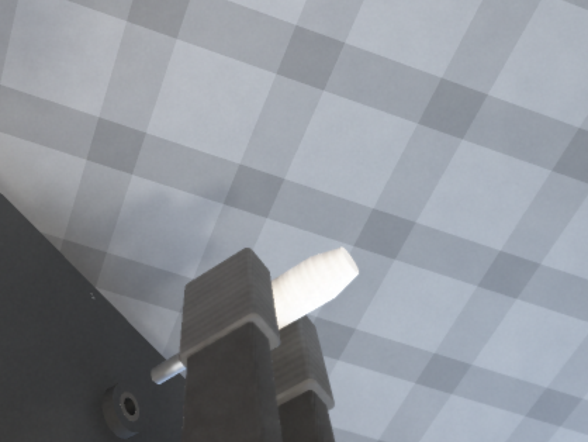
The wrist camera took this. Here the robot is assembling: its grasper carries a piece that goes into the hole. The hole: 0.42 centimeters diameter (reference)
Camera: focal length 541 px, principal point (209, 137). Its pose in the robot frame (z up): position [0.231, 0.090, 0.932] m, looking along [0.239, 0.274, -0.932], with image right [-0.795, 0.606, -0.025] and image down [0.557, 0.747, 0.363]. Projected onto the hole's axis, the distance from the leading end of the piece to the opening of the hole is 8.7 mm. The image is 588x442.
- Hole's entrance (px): (129, 406)
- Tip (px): (154, 377)
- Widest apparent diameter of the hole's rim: 19 px
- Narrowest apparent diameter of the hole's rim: 10 px
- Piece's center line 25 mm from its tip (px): (236, 327)
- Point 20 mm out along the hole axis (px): (195, 368)
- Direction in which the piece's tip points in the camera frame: [-0.77, 0.57, 0.28]
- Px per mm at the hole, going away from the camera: 2.5
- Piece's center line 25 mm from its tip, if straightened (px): (239, 327)
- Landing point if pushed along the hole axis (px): (127, 393)
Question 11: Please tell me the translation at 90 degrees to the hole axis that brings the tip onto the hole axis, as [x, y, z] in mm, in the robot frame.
[0.0, 1.7, 2.6]
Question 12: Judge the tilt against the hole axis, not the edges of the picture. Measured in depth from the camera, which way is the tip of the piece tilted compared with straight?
Away from the camera
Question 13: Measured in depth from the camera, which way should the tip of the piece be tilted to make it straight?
Toward the camera
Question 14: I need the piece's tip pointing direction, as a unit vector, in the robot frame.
[1.00, 0.03, -0.03]
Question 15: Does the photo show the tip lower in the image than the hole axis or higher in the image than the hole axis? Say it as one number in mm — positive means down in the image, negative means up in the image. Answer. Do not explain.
-2.9
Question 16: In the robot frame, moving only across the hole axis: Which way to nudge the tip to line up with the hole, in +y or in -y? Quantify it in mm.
+y, 1.7 mm
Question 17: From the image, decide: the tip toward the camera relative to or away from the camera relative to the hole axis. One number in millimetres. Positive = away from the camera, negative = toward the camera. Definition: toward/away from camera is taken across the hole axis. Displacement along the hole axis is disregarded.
1.2
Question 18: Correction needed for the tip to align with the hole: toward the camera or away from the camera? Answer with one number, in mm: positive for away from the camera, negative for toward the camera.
-1.2
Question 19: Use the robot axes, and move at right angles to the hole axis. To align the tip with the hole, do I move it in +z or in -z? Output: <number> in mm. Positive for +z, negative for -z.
2.6
